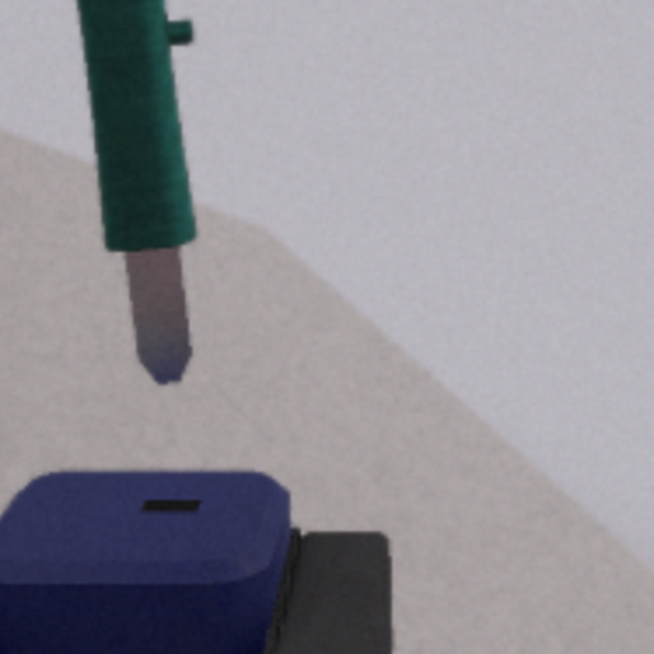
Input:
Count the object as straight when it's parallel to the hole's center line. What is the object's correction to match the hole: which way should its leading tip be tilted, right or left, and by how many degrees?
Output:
Left, 4.2 degrees
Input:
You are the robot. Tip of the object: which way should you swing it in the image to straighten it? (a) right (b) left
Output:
b
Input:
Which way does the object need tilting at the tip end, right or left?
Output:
Left
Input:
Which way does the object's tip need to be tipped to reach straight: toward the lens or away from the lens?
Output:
Toward the lens, by 2.6°.
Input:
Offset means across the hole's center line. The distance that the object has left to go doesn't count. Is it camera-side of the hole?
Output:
No.
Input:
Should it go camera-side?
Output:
Yes.
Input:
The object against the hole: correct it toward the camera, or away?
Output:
toward the camera
